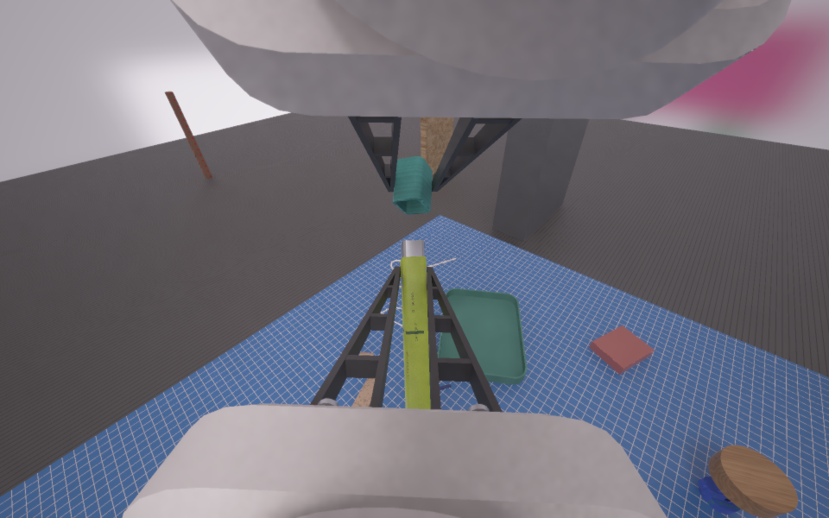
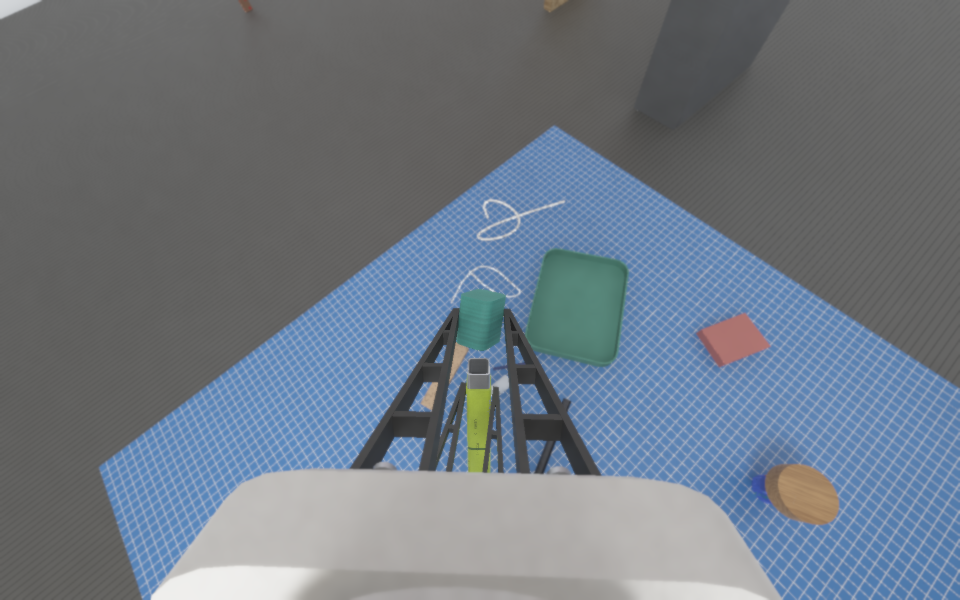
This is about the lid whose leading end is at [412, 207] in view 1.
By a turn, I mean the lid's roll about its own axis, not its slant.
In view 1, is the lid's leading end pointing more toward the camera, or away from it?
toward

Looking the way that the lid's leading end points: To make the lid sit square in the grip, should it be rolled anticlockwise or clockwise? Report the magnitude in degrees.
anticlockwise, 27°
